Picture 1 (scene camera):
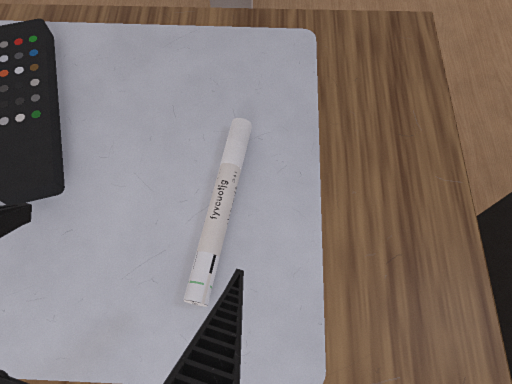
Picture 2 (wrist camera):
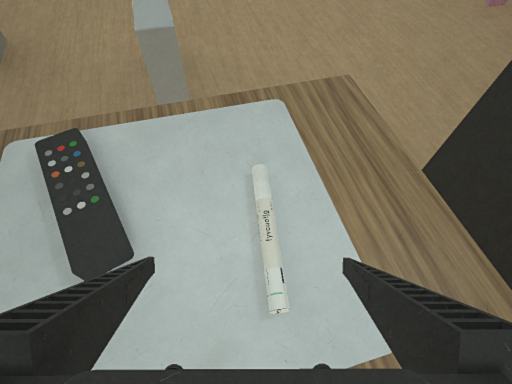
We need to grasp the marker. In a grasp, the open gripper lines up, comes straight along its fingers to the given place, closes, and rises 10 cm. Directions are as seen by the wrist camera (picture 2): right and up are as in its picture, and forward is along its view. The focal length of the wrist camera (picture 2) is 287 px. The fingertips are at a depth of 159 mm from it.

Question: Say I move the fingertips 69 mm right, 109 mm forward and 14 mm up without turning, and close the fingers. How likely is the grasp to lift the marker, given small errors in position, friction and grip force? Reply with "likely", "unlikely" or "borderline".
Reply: unlikely

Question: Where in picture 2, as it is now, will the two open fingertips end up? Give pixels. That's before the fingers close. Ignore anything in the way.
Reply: (270, 220) and (380, 220)

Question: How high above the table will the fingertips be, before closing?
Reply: 7 mm

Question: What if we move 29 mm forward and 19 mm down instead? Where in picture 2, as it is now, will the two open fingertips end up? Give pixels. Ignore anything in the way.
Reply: (170, 282) and (329, 283)

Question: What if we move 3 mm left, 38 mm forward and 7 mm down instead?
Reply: (170, 261) and (321, 261)

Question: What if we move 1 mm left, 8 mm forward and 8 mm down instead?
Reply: (158, 274) and (336, 274)

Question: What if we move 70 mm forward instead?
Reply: (185, 242) and (316, 243)
